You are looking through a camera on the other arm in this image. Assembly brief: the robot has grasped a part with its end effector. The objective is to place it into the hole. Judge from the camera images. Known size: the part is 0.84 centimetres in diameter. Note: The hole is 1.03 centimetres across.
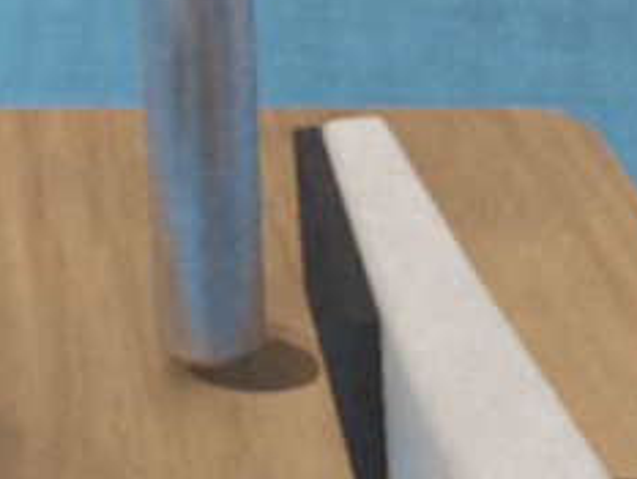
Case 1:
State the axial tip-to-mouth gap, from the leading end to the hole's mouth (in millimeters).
2.5 mm

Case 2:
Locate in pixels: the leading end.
(211, 347)

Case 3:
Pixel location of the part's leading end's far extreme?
(212, 330)

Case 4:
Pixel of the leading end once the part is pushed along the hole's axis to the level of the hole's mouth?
(209, 376)

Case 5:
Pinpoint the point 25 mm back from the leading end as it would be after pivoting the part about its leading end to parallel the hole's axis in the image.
(226, 32)

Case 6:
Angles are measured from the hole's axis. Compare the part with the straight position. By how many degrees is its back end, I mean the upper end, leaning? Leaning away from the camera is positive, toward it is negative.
+4.6°

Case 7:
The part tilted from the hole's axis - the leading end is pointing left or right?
right

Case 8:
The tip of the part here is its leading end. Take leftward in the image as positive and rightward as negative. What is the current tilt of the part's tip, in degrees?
-5.2°

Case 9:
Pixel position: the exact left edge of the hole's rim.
(188, 352)

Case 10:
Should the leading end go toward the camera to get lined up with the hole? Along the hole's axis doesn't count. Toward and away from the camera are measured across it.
no

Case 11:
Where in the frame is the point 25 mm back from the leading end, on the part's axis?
(196, 23)

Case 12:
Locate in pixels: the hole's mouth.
(254, 355)

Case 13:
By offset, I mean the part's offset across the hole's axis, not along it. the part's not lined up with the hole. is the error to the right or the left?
to the left

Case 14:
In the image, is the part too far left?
Yes
